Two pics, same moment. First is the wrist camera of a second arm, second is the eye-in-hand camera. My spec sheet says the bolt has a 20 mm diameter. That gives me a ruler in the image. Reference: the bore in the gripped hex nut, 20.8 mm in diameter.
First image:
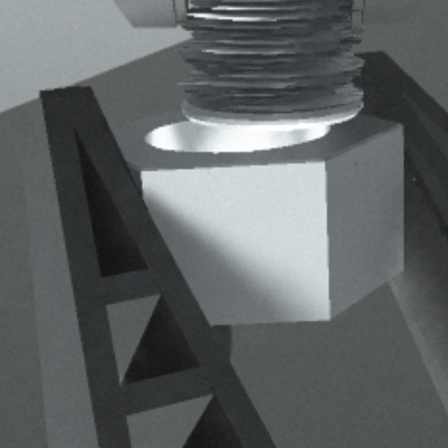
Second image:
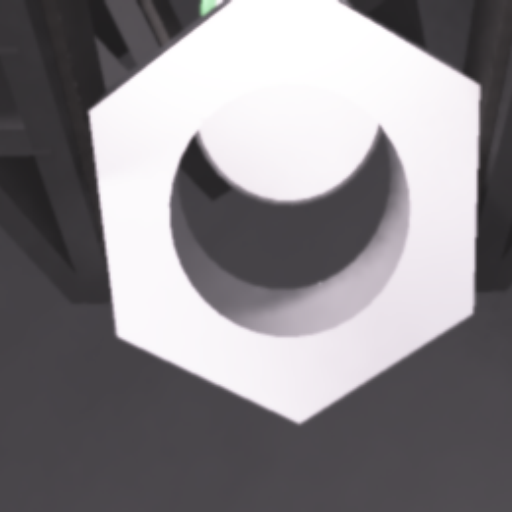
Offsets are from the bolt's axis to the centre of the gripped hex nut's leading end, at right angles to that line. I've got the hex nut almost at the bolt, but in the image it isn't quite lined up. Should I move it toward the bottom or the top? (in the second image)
top

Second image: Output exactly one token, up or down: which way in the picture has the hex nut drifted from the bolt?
down
